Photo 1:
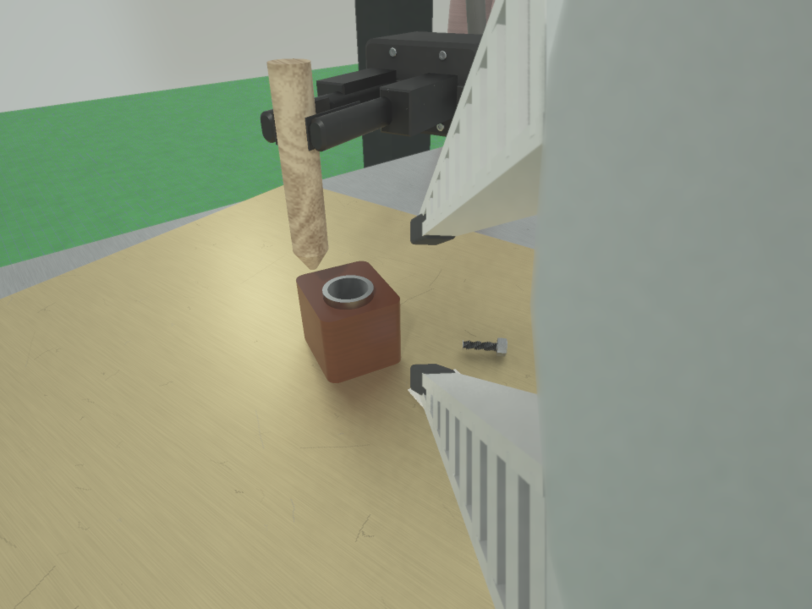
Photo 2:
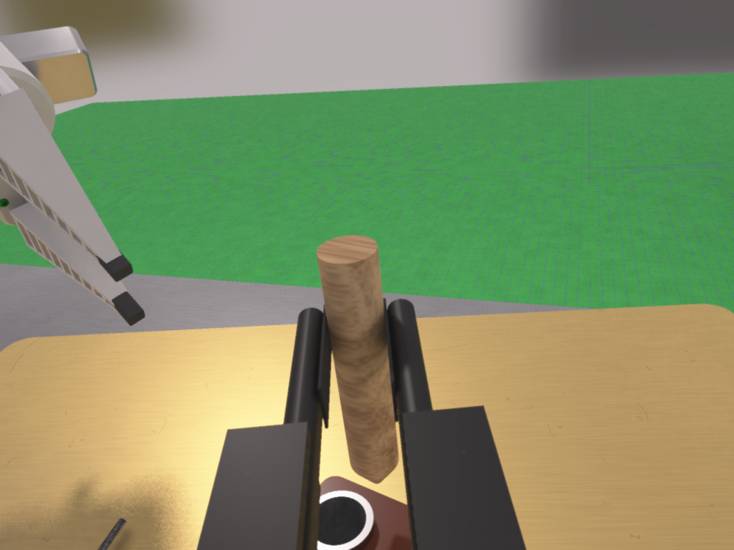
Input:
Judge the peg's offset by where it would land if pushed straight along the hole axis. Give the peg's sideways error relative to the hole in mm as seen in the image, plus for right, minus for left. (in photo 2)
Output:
+17 mm
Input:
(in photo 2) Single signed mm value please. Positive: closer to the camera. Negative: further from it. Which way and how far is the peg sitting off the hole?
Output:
-5
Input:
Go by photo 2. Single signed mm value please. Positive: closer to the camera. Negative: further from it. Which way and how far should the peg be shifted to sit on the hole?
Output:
5
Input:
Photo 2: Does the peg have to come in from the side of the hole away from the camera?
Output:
Yes
